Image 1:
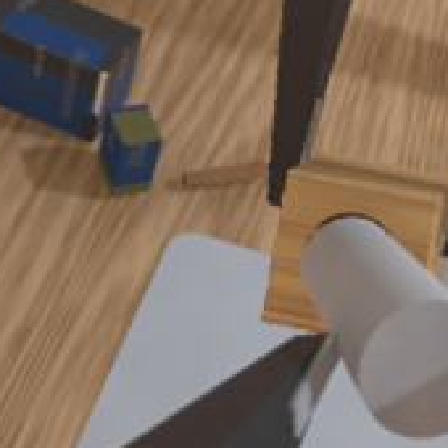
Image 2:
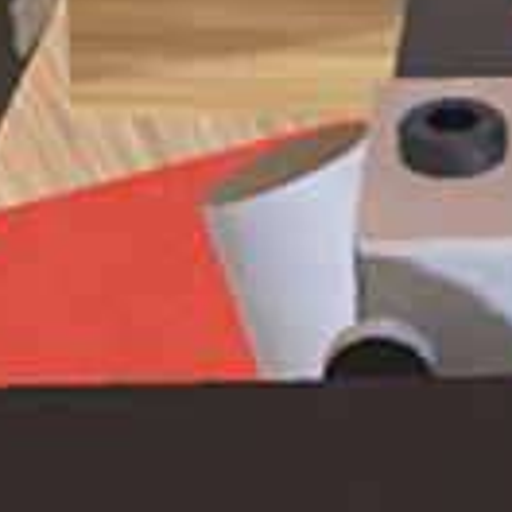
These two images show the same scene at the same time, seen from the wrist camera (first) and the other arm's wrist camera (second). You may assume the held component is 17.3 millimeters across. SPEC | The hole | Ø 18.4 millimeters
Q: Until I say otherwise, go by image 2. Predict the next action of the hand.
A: Swing the held component's rear end 18.5° to the left and 10.4° further from the camera, pivoting on its leading end. Move the held component 1.1 mm to the left and 2.0 mm further from the camera. Then guide it straight in.
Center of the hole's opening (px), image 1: (350, 260)
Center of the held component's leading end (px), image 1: (349, 265)
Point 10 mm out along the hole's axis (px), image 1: (338, 273)
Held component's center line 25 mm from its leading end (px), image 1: (373, 296)
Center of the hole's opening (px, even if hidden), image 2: (271, 61)
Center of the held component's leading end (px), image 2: (285, 163)
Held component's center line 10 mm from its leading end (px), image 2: (322, 264)
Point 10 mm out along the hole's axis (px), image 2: (273, 162)
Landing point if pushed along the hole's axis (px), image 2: (283, 67)
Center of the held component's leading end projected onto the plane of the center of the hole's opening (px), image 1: (360, 253)

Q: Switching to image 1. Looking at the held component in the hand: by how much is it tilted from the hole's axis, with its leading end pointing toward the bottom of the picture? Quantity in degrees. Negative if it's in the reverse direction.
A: 1.4

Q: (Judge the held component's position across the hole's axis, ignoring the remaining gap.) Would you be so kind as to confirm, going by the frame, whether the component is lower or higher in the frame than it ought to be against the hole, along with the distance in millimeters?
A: Higher, 1.4 mm
